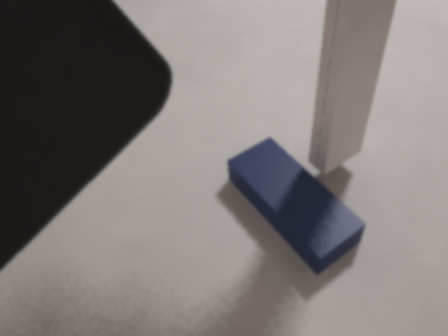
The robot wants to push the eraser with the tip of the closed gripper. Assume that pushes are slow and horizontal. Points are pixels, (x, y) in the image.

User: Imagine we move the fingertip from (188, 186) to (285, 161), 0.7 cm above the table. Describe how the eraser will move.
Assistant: It slides, and turns clockwise by about 50° (seen from above).
